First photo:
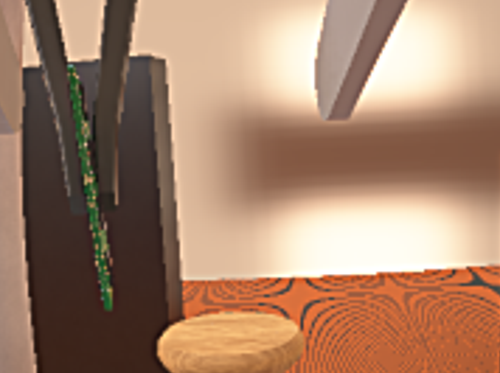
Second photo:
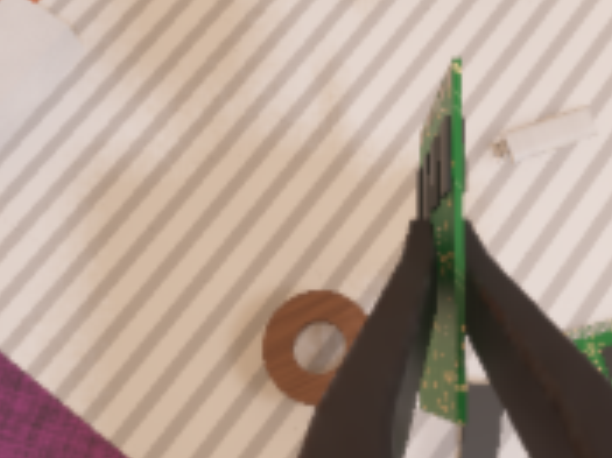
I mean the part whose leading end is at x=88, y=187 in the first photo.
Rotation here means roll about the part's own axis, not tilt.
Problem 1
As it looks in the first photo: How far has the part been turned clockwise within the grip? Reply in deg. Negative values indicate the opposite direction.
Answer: -4

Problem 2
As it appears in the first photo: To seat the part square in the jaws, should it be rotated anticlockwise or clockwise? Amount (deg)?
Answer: 4° clockwise

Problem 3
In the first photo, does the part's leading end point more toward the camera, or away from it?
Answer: Toward

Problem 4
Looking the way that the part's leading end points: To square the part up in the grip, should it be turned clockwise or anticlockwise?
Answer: Anticlockwise
